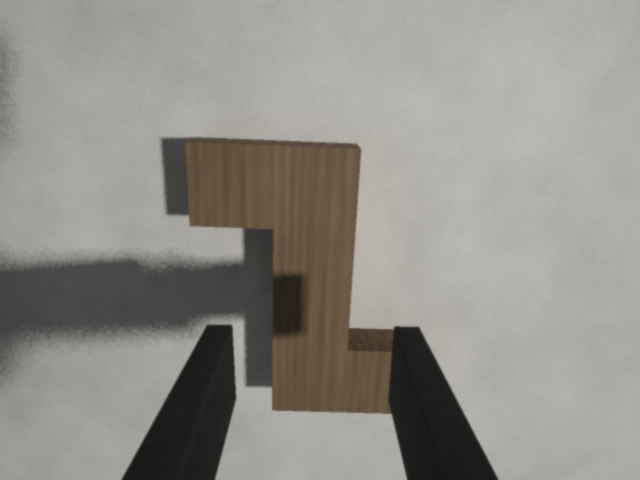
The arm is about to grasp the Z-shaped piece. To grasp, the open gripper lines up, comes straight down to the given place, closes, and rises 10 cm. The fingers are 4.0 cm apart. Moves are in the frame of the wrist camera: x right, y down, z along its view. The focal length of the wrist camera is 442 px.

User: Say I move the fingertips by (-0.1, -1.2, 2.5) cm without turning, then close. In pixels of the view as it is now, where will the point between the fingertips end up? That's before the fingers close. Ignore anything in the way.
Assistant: (312, 304)

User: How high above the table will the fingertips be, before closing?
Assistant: 2.7 cm

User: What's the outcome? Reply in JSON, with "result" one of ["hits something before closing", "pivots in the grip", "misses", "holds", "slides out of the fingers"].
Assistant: {"result": "misses"}

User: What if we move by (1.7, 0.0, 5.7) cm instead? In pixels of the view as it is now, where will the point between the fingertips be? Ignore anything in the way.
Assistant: (359, 322)

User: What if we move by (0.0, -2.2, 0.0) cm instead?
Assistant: (312, 279)

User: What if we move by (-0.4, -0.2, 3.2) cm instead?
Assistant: (303, 331)

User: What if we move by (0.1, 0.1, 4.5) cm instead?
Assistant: (316, 331)
